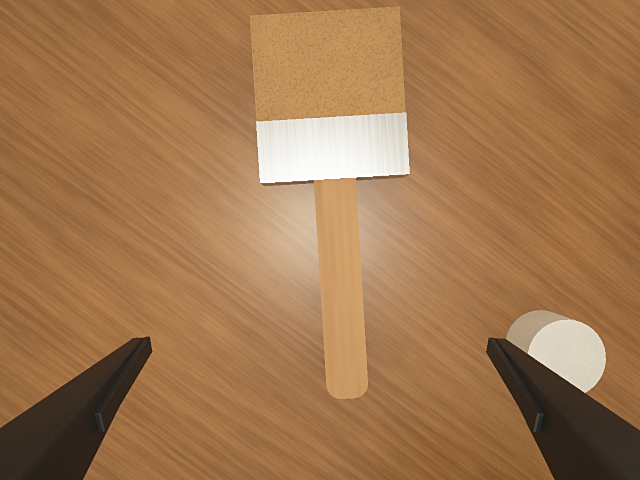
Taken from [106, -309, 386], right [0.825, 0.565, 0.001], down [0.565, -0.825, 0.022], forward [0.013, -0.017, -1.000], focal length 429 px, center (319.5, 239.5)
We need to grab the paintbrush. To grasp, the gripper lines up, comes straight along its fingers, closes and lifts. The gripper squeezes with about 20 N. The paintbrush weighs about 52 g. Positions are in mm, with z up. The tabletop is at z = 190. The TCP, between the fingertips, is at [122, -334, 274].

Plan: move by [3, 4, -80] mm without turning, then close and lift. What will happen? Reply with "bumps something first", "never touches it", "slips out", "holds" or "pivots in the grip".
holds
